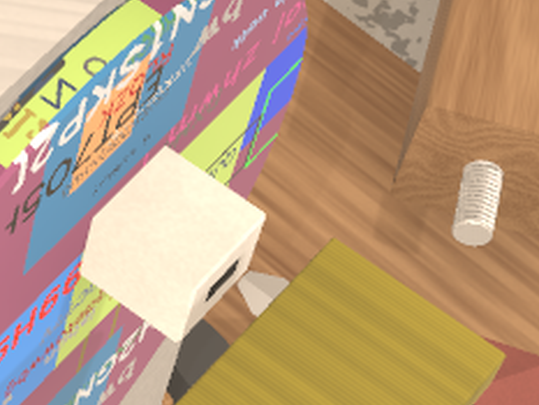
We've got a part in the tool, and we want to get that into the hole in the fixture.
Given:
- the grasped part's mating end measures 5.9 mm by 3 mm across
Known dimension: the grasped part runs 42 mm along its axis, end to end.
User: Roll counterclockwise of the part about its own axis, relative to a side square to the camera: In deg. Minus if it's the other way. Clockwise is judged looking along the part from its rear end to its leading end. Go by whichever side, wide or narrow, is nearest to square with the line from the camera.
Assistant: +28
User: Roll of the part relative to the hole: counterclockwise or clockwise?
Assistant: clockwise
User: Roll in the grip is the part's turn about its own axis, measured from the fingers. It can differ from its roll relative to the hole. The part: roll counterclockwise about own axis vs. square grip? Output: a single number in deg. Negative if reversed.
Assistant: -28
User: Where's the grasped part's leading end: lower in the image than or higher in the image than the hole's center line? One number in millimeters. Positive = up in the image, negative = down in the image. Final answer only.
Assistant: +1.6
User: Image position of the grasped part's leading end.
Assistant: [243, 277]
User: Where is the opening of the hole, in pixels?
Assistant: [222, 279]
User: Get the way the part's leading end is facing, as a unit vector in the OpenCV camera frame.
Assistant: [-0.75, -0.58, 0.30]
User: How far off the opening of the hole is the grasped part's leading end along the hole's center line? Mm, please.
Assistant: 1.7 mm
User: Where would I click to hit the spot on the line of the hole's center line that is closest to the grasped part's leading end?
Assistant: [234, 288]
